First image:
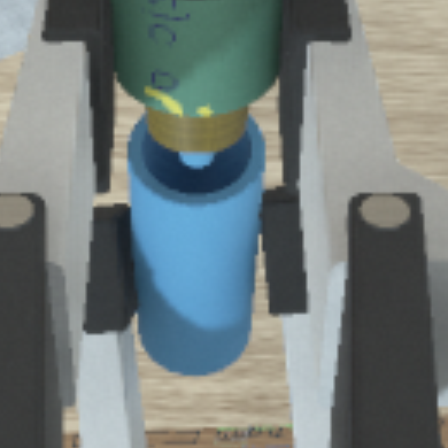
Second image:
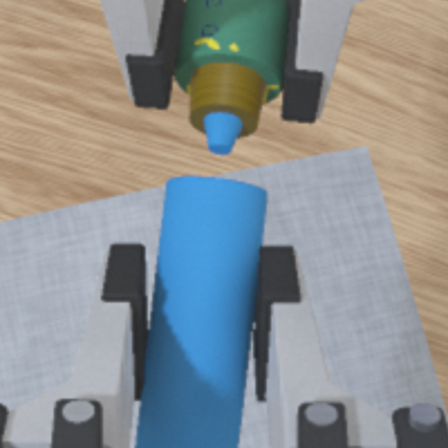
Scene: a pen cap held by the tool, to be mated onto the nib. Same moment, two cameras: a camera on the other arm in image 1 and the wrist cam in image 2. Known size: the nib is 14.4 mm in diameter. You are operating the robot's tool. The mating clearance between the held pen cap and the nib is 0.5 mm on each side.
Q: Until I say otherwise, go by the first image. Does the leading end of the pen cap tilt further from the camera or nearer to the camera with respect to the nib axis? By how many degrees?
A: 15.3 degrees nearer
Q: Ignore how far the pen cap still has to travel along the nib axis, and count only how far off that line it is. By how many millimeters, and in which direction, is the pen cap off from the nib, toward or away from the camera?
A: 7 mm away from the camera
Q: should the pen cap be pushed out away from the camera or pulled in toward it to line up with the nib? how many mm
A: pulled in toward the camera, 7 mm
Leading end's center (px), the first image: (196, 148)
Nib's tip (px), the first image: (197, 156)
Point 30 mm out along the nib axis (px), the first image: (197, 313)
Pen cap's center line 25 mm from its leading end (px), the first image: (195, 242)
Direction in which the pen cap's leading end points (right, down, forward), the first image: [0.01, -0.62, -0.79]
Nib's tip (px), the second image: (219, 149)
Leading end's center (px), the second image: (217, 186)
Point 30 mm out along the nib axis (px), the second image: (199, 305)
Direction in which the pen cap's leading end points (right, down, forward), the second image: [0.12, -0.99, 0.02]
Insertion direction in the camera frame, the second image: [0.12, -0.95, 0.28]
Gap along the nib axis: 4 mm
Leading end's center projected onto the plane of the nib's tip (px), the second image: (219, 166)
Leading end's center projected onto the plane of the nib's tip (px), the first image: (196, 124)
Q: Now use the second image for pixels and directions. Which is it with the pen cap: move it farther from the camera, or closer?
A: Move it closer to the camera, 7 mm.
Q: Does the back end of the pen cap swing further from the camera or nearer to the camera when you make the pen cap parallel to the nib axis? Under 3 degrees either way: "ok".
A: Nearer
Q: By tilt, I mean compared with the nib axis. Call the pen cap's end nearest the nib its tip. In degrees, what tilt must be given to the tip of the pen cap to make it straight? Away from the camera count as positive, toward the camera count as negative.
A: +15.3°
